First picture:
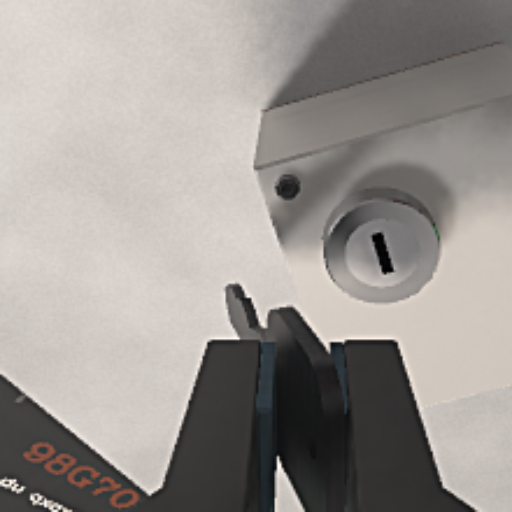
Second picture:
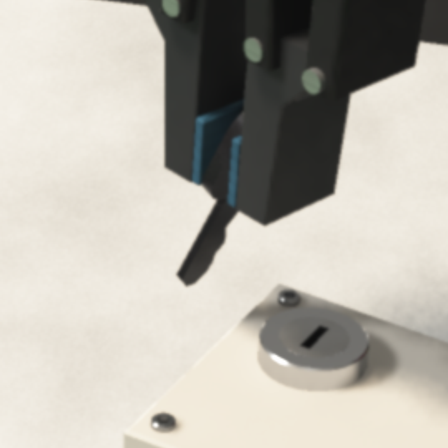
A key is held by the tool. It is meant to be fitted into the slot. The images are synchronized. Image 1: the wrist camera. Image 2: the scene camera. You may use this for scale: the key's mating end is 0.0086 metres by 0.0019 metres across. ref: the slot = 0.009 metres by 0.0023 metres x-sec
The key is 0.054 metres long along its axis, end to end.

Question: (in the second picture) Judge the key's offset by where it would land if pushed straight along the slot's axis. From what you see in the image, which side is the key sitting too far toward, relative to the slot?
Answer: The left
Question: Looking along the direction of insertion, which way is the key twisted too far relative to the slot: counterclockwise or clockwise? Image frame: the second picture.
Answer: clockwise
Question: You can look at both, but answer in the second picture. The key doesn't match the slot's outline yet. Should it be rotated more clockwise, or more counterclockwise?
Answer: It should be rotated more counterclockwise.
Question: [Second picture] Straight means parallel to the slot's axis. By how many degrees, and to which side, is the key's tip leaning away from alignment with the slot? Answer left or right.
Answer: 19 degrees, left
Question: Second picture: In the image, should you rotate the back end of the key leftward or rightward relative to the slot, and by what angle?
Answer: Leftward, 19°
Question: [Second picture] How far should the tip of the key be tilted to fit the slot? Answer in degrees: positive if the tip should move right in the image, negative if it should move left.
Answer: +19°
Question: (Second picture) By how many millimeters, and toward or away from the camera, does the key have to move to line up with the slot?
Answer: 14.5 mm toward the camera.
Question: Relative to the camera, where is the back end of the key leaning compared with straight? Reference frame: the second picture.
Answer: Toward the camera
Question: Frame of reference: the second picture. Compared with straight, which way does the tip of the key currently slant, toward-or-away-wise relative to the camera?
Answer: Away from the camera
